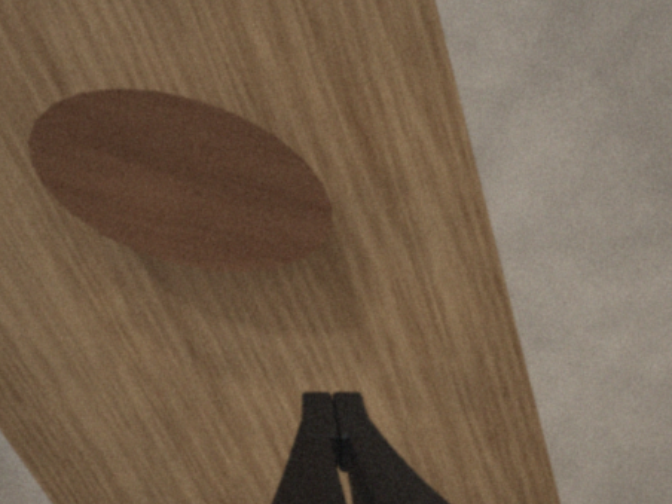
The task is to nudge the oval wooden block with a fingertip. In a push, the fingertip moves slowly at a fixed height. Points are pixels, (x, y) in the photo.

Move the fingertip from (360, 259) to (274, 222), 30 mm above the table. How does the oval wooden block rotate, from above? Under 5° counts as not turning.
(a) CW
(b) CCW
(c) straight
c

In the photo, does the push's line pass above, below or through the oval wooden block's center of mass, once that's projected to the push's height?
Through it

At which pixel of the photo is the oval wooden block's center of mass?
(192, 185)

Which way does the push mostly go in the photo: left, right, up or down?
left
